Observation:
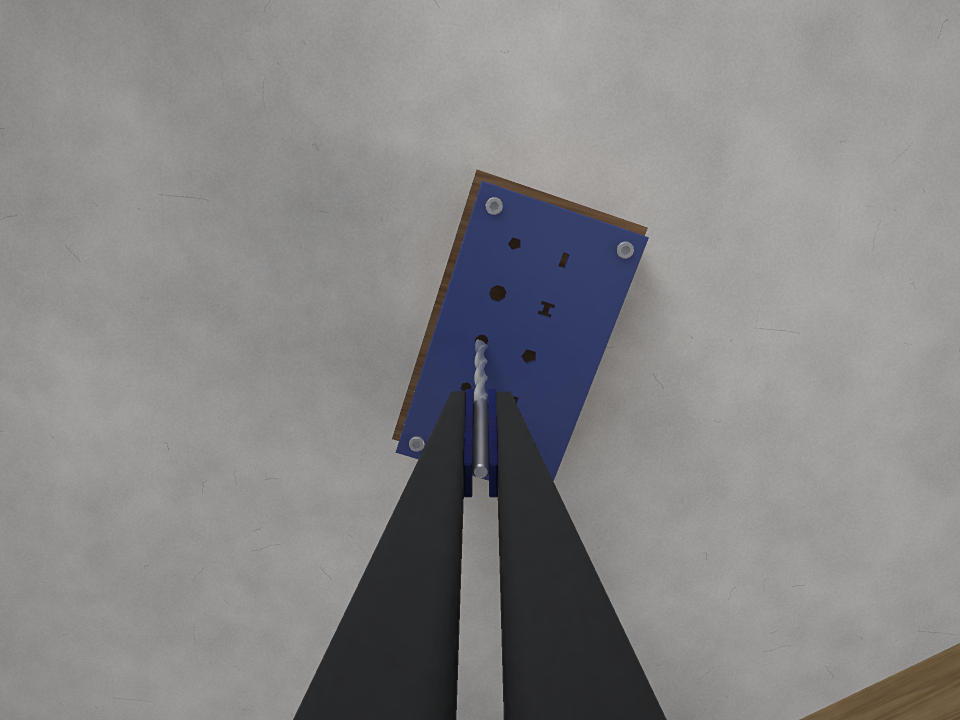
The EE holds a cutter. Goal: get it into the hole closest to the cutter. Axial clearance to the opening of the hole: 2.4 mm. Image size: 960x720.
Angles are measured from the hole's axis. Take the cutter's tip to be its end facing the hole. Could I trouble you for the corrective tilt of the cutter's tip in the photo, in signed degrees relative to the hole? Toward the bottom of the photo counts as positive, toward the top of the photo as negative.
+13°
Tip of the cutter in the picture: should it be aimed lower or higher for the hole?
lower
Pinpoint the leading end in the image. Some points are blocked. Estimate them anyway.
[481, 343]
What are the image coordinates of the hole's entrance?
[481, 341]
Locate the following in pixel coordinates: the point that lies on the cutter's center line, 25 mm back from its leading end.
[481, 386]
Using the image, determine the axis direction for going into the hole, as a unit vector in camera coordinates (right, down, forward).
[0.00, -0.27, 0.96]
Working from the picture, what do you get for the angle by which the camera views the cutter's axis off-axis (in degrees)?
27
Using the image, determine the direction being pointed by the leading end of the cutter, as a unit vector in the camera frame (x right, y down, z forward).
[0.00, -0.47, 0.88]
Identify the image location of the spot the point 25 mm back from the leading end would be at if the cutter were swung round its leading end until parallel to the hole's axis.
[481, 367]
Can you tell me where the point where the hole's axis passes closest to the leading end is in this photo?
[481, 343]
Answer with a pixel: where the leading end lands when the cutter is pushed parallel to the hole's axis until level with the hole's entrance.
[481, 341]
